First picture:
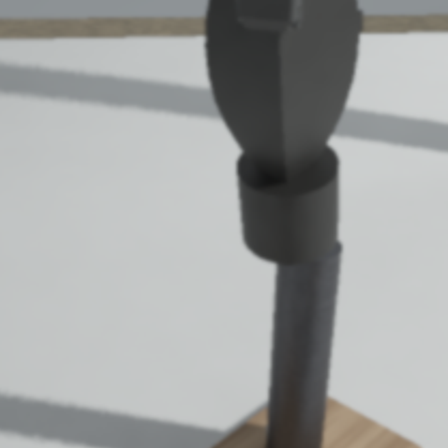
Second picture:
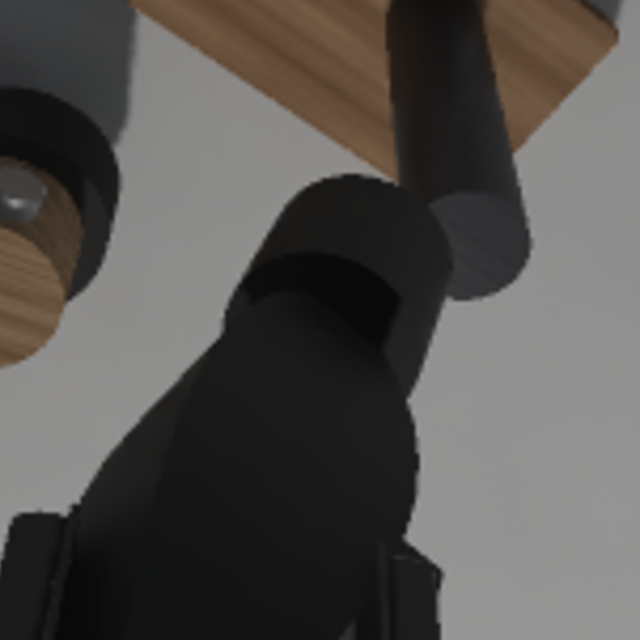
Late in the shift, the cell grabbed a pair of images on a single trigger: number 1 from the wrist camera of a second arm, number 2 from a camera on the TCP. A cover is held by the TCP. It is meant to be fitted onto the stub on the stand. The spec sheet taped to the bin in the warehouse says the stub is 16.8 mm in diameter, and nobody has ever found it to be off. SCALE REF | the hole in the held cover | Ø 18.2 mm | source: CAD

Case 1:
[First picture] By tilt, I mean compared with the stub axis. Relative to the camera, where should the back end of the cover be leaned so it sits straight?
Away from the camera
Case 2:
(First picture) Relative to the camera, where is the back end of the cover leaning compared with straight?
Toward the camera
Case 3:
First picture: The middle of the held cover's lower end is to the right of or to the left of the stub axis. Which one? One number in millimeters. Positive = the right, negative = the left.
-4.9
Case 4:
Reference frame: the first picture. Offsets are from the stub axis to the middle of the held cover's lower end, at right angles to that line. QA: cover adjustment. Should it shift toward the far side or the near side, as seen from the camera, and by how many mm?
Far side, 14.1 mm
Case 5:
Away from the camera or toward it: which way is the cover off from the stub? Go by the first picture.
toward
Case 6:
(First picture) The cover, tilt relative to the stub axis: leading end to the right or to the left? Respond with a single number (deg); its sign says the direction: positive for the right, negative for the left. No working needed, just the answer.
4
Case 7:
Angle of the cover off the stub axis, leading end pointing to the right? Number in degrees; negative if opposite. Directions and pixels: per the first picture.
4
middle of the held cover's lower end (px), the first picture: (290, 233)
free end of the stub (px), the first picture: (309, 244)
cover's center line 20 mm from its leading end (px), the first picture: (287, 162)
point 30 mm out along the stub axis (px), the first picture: (318, 131)
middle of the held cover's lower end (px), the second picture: (362, 257)
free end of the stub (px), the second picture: (467, 247)
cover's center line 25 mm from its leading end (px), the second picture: (309, 369)
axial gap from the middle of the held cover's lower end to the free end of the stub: 9.9 mm
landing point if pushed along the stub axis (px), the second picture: (360, 213)
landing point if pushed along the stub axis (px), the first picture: (287, 270)
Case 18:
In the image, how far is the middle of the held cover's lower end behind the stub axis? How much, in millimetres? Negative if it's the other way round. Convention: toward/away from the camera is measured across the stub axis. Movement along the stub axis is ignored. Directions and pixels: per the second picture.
-6.7
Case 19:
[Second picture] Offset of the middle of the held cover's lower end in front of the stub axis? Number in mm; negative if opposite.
6.7
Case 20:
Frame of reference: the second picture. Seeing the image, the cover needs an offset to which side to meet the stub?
The right
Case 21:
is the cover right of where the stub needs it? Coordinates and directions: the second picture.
no
